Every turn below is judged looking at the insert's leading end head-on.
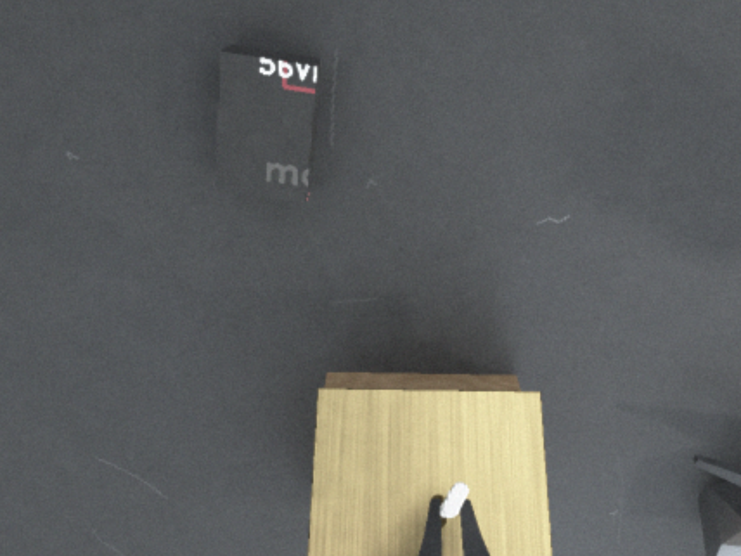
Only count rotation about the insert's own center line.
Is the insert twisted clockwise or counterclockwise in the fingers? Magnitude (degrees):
Counterclockwise, 29°
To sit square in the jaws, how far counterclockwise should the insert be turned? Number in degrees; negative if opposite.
-29
